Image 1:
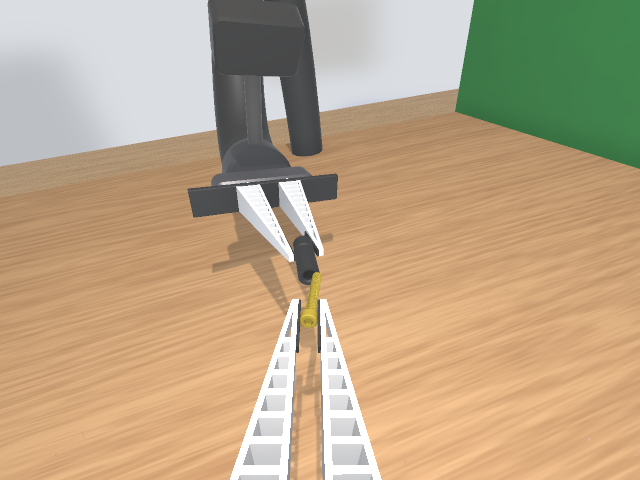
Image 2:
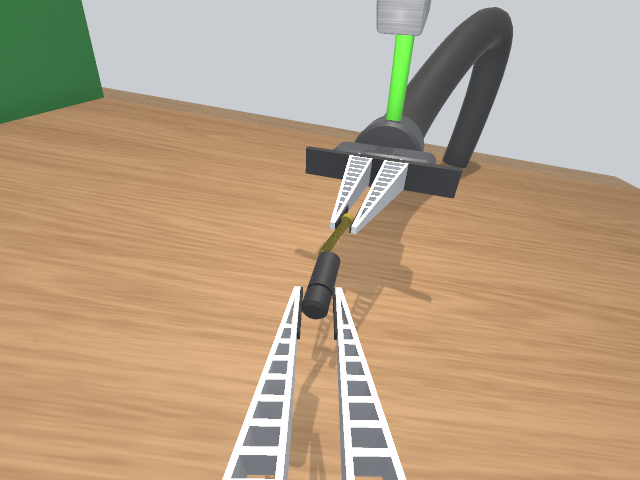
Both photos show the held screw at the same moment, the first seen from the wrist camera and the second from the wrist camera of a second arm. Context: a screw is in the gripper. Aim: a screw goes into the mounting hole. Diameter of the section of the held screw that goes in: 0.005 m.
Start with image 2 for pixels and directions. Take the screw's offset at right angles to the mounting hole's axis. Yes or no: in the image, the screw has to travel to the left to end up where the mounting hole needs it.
No
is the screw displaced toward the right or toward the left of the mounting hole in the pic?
toward the left
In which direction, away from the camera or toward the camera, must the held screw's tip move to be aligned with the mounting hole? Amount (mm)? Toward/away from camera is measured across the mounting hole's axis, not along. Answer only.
0.6 mm away
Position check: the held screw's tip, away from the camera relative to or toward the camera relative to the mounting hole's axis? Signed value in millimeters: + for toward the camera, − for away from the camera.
0.6
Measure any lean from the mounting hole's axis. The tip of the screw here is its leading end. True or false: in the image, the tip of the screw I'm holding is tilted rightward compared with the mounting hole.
False
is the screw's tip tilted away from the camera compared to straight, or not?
yes
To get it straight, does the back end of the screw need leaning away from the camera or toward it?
Away from the camera
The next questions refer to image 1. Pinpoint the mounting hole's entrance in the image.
(309, 276)
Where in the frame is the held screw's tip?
(317, 275)
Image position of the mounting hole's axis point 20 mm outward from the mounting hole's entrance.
(314, 301)
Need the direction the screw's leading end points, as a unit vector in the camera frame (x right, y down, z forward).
[0.10, -0.45, 0.89]
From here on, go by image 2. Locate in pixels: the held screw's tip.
(322, 254)
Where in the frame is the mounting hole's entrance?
(329, 260)
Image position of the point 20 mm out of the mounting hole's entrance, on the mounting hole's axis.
(335, 237)
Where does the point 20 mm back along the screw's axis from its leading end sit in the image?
(338, 232)
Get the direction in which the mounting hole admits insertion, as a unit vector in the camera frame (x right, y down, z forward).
[-0.21, 0.59, -0.78]
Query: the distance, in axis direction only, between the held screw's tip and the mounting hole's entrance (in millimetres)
2.0
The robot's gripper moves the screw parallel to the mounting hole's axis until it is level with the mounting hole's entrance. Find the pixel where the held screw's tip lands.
(321, 256)
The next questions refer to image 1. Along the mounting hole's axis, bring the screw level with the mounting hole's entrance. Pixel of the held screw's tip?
(316, 273)
